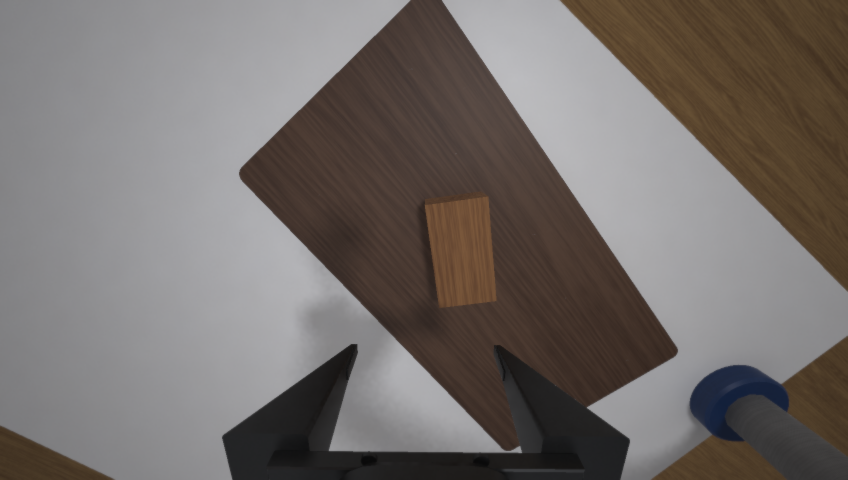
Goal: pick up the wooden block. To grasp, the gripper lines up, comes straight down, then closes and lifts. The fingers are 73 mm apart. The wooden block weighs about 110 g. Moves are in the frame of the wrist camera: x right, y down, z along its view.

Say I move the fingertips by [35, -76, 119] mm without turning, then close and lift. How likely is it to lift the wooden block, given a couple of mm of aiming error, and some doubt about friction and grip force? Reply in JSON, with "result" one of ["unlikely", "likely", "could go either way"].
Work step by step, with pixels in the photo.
Open fingertips: [423, 221] and [501, 221]
Their height above the table: 13 mm
Way in: clear.
The fingers overlap it by 22 mm from their tips.
Width at the pads: 54 mm
Once gripped, the pads press on it about 5° from head-on.
Weight: about 110 g
Center of mass: [460, 249], 27 mm horizontally from the middle of where it's gripped
The pads can hold that.
Answer: {"result": "likely"}

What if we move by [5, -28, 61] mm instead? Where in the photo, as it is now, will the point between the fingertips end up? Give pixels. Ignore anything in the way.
[431, 281]

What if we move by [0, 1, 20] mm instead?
[425, 337]
